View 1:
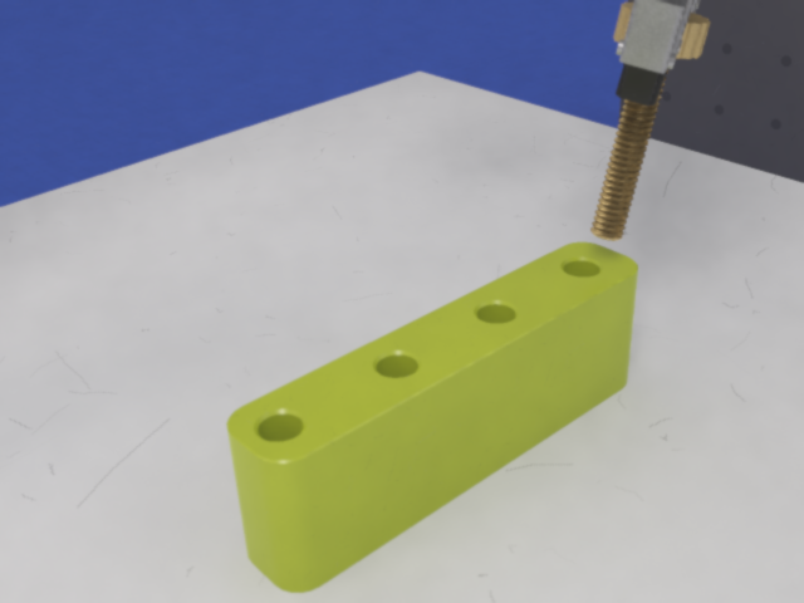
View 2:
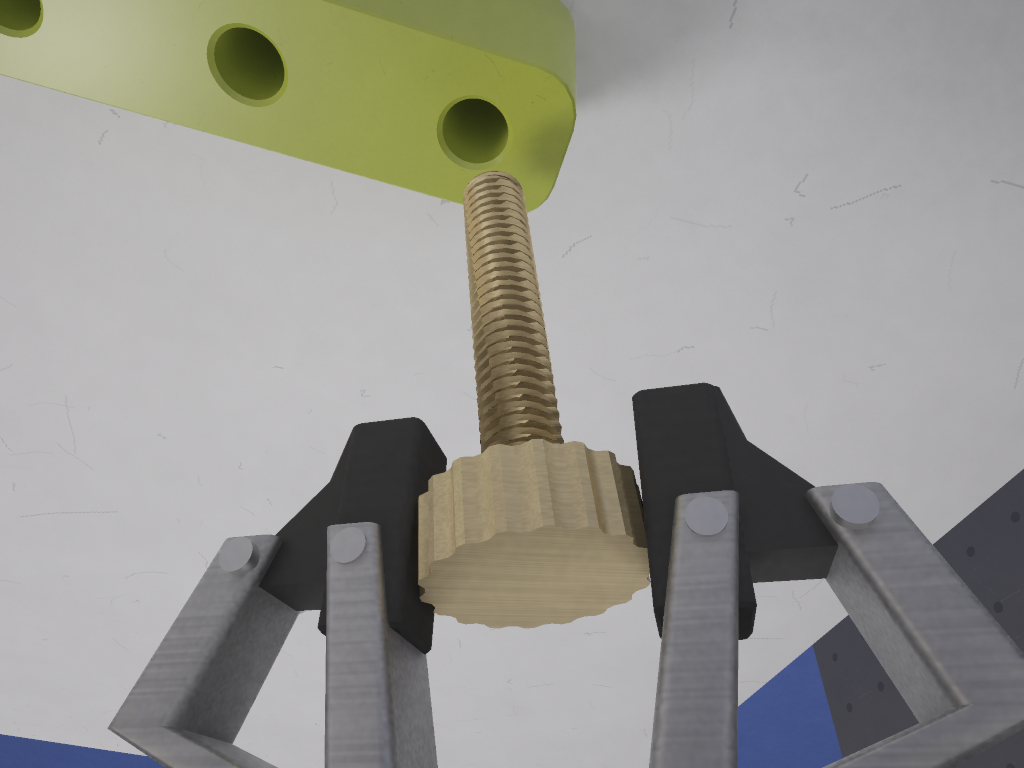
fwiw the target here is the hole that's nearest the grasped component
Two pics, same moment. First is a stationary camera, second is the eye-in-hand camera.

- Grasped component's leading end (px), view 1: [606, 234]
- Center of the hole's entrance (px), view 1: [581, 266]
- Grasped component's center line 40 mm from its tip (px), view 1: [634, 128]
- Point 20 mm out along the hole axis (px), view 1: [585, 217]
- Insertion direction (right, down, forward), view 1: [0.04, 0.86, 0.51]
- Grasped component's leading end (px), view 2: [493, 195]
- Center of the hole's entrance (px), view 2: [474, 134]
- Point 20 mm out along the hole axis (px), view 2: [463, 180]
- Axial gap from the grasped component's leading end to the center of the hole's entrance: 12.8 mm
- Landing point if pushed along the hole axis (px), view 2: [498, 165]
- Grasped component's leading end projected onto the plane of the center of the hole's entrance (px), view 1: [603, 265]
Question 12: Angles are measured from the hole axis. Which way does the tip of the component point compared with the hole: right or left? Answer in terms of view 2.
Left
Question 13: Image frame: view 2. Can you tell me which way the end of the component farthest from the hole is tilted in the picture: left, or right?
Right
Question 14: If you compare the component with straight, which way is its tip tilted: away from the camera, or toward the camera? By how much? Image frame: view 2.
Toward the camera, 5 degrees
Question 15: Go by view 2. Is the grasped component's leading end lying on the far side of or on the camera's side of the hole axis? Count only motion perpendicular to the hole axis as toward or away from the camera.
Far side
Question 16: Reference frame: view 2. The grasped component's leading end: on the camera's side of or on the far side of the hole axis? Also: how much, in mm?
Far side, 5.4 mm
